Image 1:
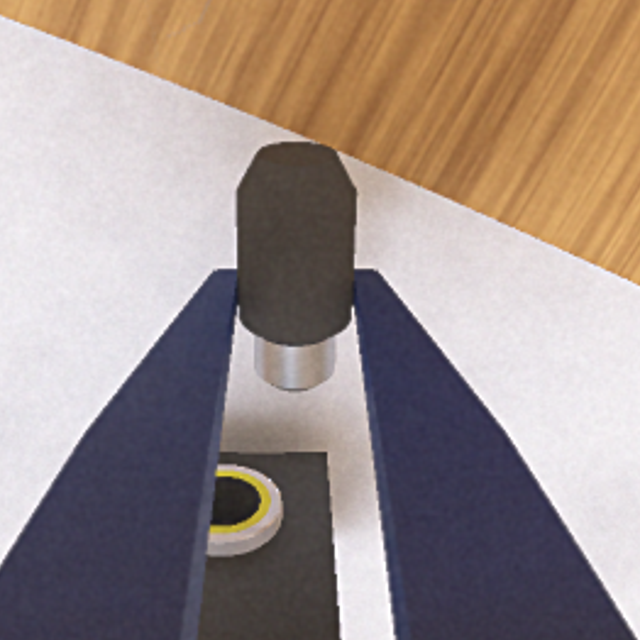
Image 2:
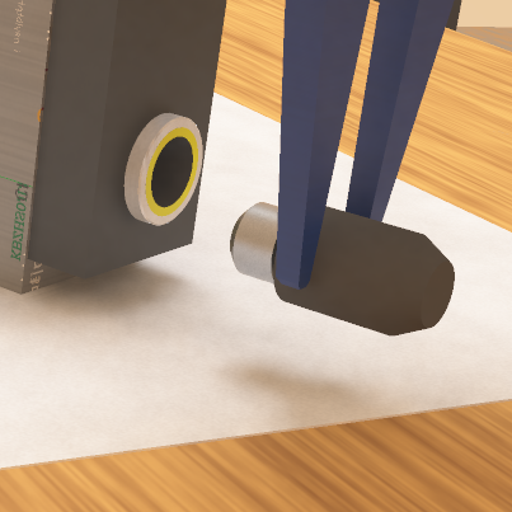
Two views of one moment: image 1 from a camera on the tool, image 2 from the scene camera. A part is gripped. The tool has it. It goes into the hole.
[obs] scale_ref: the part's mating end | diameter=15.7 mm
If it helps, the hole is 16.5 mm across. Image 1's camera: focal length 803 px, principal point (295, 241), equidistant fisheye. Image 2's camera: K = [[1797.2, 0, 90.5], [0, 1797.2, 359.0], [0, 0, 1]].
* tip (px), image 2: (244, 235)
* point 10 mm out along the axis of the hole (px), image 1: (220, 464)
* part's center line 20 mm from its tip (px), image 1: (295, 285)
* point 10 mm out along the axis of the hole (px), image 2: (209, 183)
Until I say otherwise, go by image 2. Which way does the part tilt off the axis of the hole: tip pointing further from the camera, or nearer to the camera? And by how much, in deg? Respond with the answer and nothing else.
1 deg further
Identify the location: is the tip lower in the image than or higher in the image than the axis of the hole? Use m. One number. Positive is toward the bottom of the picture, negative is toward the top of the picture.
0.0084
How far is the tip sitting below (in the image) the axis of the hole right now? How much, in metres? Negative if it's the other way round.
0.0084
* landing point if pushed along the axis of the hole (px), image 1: (294, 489)
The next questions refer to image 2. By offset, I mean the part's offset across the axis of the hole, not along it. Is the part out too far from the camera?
No
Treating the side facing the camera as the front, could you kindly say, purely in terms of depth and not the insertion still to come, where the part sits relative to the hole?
In front of it
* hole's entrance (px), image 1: (222, 500)
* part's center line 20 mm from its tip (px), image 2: (326, 260)
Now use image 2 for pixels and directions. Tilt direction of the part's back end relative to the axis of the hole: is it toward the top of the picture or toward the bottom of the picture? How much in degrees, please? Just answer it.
1 deg up
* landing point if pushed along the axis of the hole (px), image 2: (131, 198)
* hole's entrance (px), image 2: (172, 172)
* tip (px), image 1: (294, 376)
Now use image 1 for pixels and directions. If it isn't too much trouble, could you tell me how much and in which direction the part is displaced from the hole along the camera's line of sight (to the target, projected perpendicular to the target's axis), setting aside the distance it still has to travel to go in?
3.1 mm away from the camera
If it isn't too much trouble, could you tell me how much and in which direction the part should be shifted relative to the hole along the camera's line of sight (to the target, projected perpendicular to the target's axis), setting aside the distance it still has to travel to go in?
3.1 mm toward the camera
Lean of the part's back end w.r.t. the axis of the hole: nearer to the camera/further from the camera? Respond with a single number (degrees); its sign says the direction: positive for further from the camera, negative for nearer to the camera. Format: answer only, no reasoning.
-1
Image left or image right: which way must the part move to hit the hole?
Image left
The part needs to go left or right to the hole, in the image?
Left
